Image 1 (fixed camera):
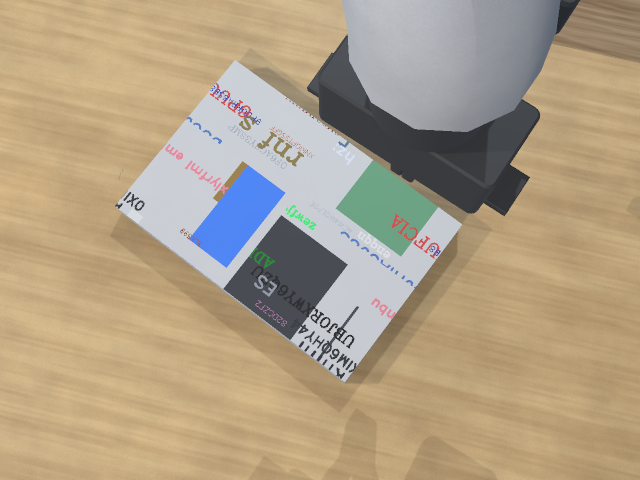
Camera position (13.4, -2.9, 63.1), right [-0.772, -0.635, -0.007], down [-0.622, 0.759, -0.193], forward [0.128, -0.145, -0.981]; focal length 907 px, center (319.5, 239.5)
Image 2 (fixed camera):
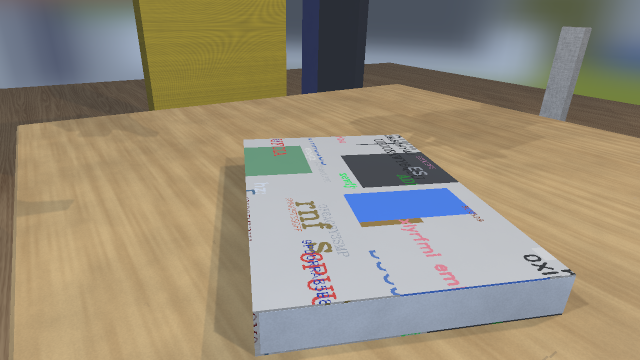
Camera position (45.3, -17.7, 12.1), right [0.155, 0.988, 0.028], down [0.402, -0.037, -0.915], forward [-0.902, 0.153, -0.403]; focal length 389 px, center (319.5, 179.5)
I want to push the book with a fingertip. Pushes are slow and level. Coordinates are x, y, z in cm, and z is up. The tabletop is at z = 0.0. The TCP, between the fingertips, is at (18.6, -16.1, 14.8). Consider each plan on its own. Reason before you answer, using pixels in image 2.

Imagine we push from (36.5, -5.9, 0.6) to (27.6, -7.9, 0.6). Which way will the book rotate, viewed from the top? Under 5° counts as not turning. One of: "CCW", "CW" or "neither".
Center of mass: (355, 201)
Path: (589, 356) to (436, 233)
Looking along the push, its line passes 3.1 cm right of the center of mass.
Pushing on the right turns it counterclockwise.
Answer: CCW

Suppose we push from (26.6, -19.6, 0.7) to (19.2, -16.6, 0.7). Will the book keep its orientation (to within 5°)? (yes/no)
Center of mass: (355, 201)
Path: (226, 234) to (274, 178)
Looking along the push, its line passes 6.3 cm left of the center of mass.
Pushing on the left turns it clockwise.
Answer: no

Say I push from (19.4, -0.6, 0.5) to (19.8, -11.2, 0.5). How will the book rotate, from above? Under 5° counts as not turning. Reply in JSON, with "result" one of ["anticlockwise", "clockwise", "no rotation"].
Center of mass: (355, 201)
Path: (479, 173) to (348, 181)
Looking along the push, its line passes 4.4 cm right of the center of mass.
Pushing on the right turns it counterclockwise.
Answer: {"result": "anticlockwise"}

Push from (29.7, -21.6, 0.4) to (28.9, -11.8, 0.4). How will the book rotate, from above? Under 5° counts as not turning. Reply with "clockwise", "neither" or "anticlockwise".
Center of mass: (355, 201)
Path: (179, 276) to (375, 252)
Looking along the push, its line passes 4.7 cm right of the center of mass.
Pushing on the right turns it counterclockwise.
Answer: anticlockwise
